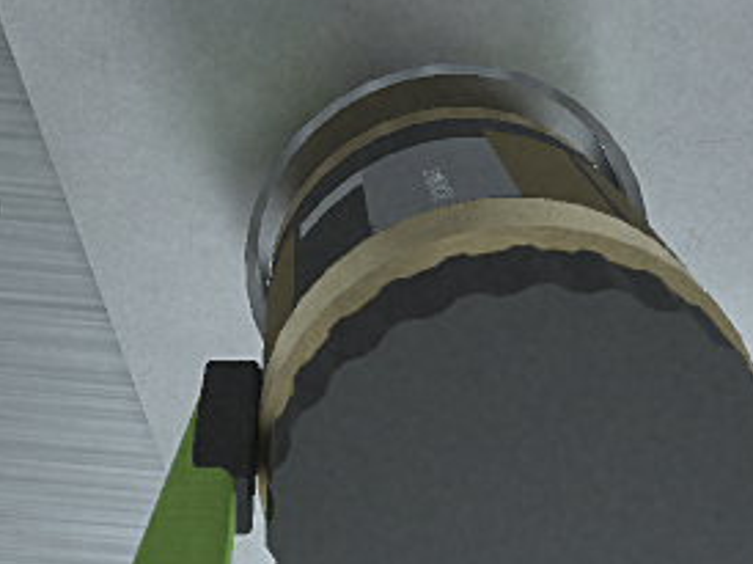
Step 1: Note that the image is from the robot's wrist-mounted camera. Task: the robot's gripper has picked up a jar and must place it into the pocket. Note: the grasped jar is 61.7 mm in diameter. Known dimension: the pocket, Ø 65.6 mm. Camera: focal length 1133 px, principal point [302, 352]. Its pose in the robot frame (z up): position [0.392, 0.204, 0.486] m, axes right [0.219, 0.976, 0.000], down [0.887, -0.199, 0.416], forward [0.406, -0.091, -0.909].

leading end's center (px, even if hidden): [449, 284]
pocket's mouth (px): [446, 268]
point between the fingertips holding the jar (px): [487, 388]
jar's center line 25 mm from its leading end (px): [468, 344]
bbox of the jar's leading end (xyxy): [282, 118, 618, 431]
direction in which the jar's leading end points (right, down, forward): [0.00, -0.42, 0.91]
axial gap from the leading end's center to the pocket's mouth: 3 mm
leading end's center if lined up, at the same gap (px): [448, 273]
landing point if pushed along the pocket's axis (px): [447, 278]
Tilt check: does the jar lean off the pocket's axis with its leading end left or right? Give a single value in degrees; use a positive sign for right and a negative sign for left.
0
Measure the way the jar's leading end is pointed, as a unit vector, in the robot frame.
[0.00, 0.00, -1.00]
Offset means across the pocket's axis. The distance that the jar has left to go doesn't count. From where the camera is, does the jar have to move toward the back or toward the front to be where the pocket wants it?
front
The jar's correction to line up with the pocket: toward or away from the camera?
Toward
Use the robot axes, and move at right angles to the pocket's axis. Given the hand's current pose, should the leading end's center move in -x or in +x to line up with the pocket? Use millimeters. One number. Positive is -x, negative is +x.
2
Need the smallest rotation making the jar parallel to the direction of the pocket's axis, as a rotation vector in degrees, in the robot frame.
[0, 0, 0]
